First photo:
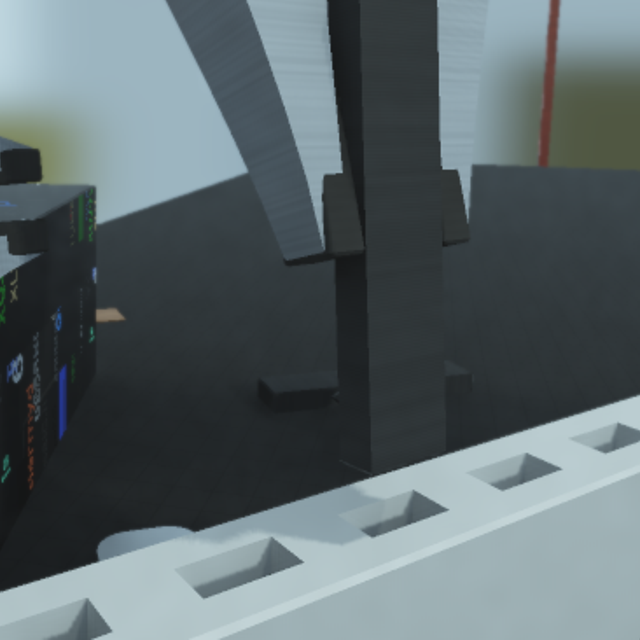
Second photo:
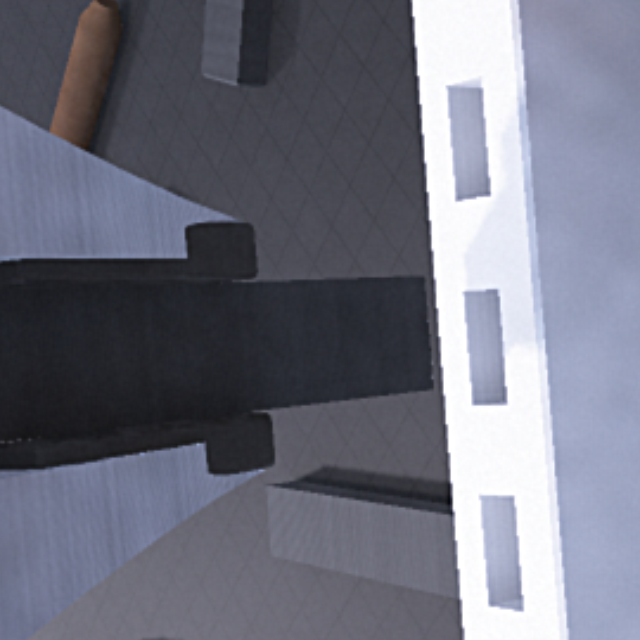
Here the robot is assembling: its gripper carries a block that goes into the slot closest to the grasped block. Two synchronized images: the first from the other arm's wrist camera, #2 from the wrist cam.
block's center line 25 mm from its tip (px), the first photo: (390, 296)
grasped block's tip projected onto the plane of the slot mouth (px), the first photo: (390, 522)
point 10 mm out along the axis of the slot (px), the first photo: (397, 452)
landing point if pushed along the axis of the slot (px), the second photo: (474, 329)
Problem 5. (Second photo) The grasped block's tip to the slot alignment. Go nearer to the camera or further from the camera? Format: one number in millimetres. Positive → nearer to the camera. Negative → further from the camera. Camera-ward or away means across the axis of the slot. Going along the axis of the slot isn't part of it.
2.0
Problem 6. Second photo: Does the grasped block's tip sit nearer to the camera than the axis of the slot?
no
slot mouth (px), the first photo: (394, 512)
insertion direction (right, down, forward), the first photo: [-0.02, 0.99, 0.14]
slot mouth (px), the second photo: (485, 347)
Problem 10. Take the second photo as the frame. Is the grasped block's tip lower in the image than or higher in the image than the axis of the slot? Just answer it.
higher
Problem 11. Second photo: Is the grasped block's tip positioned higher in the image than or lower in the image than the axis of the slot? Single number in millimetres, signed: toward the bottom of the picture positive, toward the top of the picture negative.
-2.7
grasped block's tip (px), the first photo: (393, 459)
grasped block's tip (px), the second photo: (415, 333)
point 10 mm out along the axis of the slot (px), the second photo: (428, 353)
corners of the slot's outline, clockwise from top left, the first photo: (337, 514), (413, 489), (449, 510), (372, 538)
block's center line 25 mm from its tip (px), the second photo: (263, 345)
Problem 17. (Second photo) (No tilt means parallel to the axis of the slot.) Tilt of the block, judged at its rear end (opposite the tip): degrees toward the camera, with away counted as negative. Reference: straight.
5.7°
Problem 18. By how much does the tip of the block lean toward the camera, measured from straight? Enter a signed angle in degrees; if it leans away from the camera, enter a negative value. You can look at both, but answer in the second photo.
-5.7°
